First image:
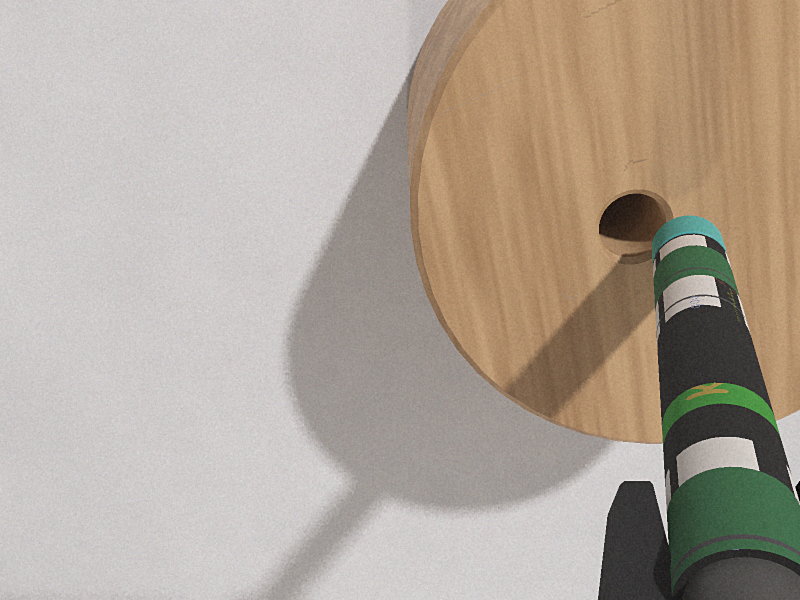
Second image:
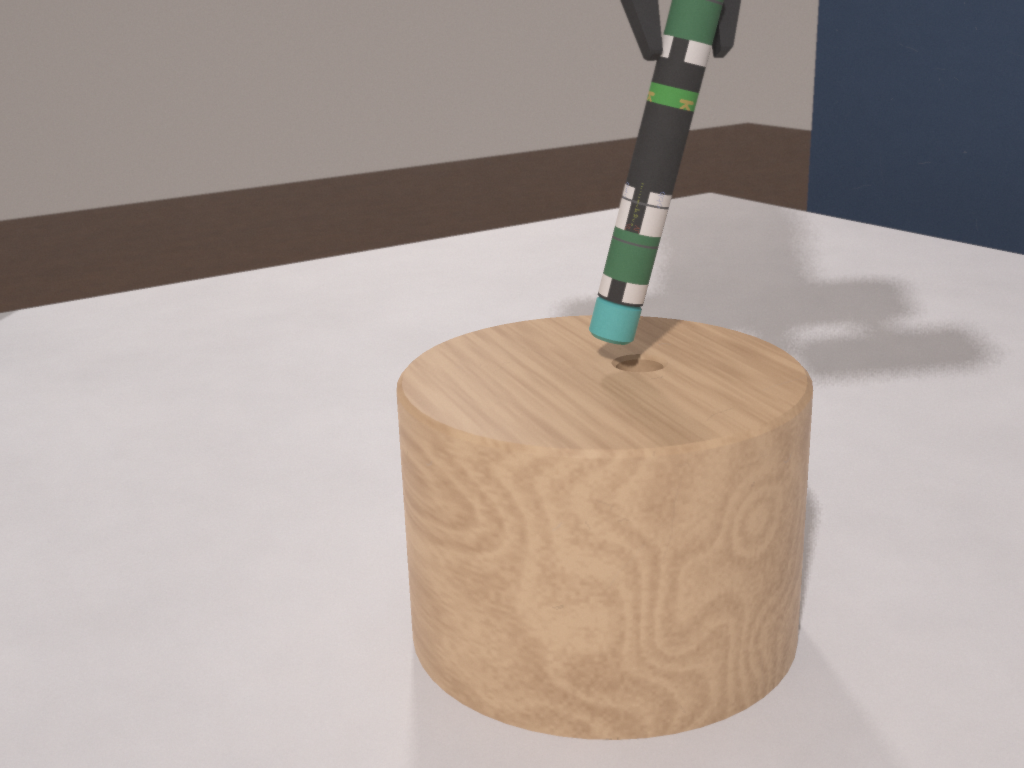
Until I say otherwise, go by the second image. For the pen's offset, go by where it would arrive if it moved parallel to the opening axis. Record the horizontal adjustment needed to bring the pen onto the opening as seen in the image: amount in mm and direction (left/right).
6.9 mm right
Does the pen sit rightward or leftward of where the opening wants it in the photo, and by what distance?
Leftward, 6.9 mm
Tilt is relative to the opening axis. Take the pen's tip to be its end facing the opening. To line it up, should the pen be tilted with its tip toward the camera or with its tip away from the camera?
Tilt it 5° with its tip away from the camera.
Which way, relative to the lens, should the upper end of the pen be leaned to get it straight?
Toward the lens
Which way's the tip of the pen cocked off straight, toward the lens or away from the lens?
Toward
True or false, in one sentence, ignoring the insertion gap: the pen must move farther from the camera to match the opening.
True, it must move farther from the camera.
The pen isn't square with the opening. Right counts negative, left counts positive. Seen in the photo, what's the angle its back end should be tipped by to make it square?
14°
